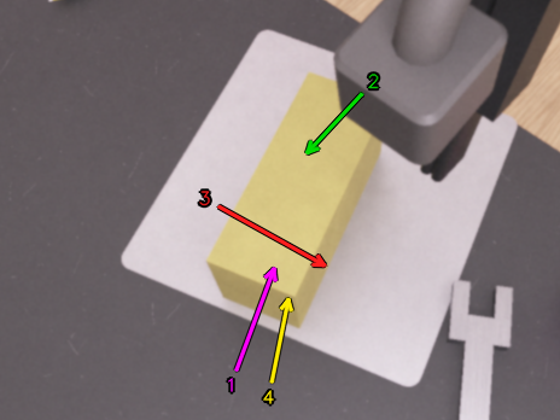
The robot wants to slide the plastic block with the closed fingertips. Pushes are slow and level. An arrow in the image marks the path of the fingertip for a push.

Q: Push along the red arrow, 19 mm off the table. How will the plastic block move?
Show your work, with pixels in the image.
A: The push goes from [219, 206] to [324, 265].
In the image, it goes mostly right.
The center of mass is at [304, 200]. Projected to the push's height, it's at [305, 211].
The push's line passes below the center of mass.
Pushing right, below the center of mass, turns it counterclockwise.
Answer: It slides, and turns counterclockwise by about 45° (seen from above).
